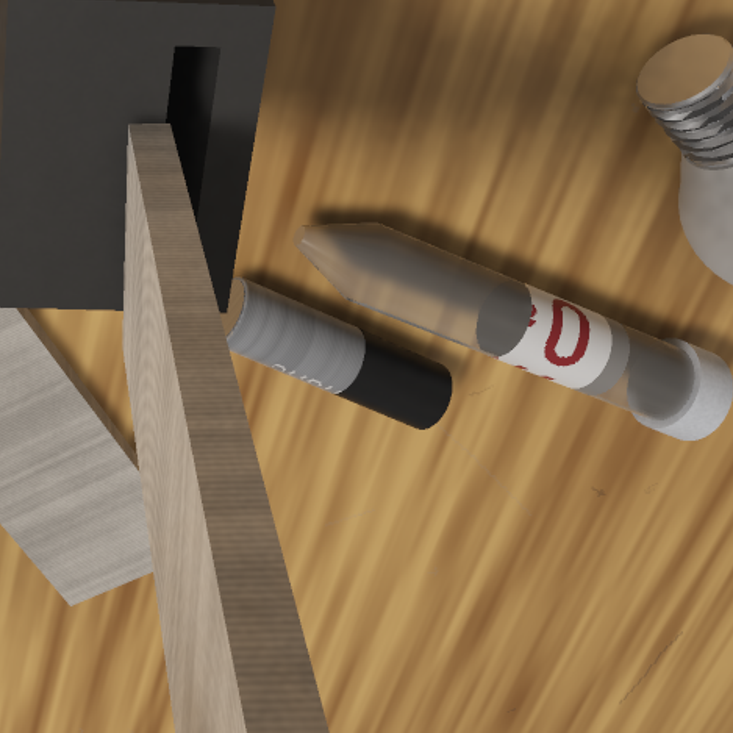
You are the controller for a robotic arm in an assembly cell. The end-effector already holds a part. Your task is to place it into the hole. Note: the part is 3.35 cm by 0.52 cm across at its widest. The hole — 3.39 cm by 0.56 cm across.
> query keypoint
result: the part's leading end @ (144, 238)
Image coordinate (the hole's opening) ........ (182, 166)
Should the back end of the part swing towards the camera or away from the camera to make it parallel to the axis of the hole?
Away
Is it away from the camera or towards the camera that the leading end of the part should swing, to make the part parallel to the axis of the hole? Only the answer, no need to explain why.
Towards
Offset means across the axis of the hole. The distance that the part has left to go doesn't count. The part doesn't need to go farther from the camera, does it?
No, it doesn't.
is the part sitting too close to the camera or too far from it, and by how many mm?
too far from the camera, 8.2 mm
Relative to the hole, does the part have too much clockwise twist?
No.
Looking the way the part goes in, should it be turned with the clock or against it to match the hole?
With it
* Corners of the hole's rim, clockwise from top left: (174, 45), (220, 47), (189, 275), (147, 274)
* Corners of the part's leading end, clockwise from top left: (128, 123), (169, 122), (160, 344), (122, 344)
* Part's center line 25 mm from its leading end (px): (166, 355)
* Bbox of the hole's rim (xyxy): [147, 45, 220, 275]
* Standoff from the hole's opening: 2.3 mm
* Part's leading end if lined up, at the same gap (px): (184, 176)
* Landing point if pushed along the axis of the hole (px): (143, 228)
